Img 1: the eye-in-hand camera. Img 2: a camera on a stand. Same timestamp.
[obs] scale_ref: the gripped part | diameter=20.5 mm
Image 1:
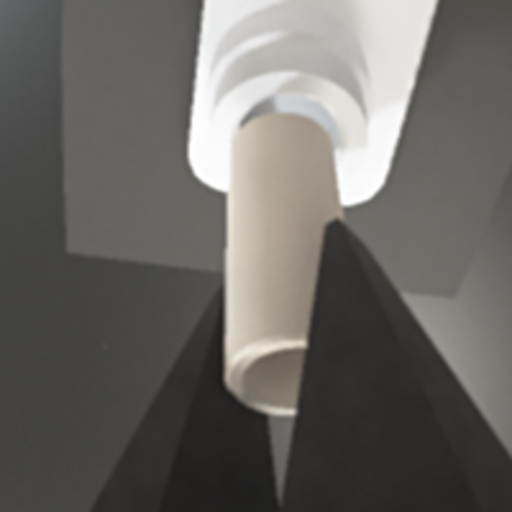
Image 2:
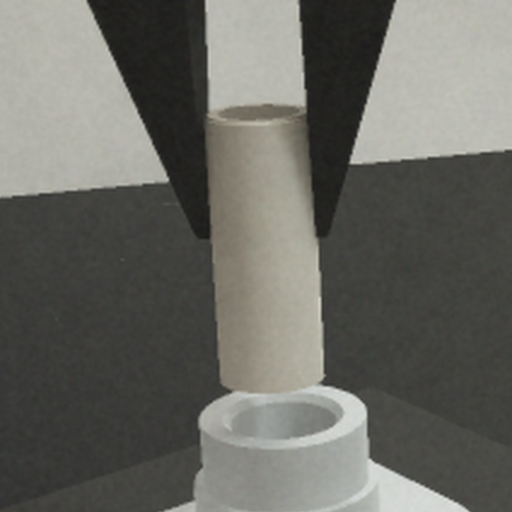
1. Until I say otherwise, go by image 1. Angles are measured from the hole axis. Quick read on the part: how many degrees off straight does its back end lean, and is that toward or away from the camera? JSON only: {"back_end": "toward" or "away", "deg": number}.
{"back_end": "away", "deg": 3}
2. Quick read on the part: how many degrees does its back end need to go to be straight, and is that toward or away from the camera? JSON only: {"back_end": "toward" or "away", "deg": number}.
{"back_end": "toward", "deg": 3}
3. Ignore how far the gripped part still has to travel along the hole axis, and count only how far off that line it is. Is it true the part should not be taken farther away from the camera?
No
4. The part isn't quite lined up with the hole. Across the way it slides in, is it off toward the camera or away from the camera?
toward
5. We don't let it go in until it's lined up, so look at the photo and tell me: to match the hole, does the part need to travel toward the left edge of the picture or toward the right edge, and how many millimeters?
Toward the right edge, 1.3 mm
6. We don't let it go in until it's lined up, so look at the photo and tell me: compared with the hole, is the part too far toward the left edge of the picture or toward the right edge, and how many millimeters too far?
Toward the left edge, 1.3 mm
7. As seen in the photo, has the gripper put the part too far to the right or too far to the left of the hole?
It has put it too far to the left.
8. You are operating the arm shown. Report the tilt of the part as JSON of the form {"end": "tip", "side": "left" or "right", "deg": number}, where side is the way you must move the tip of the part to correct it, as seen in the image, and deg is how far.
{"end": "tip", "side": "right", "deg": 3}
